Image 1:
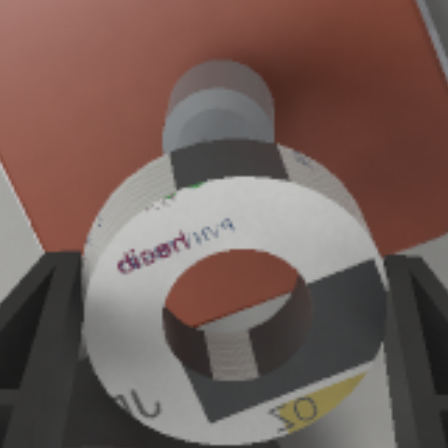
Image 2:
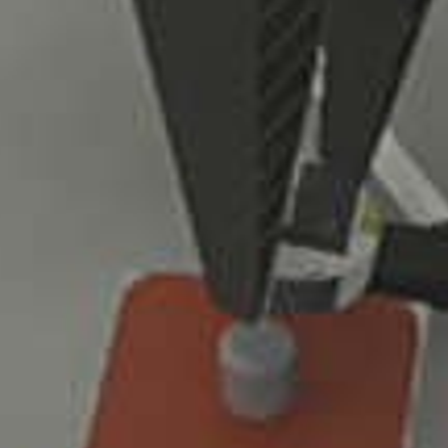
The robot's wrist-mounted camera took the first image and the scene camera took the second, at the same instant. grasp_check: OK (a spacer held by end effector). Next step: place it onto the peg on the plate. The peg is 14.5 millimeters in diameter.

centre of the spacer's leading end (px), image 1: (227,270)
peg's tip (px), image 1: (217,147)
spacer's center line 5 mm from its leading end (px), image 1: (232,293)
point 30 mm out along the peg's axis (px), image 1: (210,240)
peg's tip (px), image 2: (257,340)
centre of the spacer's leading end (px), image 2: (284,253)
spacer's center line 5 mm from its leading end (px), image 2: (288,233)
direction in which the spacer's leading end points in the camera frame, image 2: [-0.16, 0.65, 0.75]
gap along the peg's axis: 0.0266 m
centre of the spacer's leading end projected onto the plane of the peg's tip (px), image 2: (284,344)
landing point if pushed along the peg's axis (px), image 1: (231,185)

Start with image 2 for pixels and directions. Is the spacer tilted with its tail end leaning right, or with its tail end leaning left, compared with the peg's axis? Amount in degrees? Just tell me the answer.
8° right

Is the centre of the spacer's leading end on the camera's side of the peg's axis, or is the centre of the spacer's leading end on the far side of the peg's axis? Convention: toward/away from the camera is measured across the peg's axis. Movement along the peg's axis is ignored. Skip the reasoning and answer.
camera's side

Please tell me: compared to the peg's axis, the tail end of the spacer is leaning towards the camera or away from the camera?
away

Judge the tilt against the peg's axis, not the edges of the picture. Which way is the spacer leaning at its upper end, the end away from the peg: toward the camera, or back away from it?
Back away from it

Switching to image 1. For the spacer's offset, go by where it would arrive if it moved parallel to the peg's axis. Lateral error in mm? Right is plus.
2.1 mm
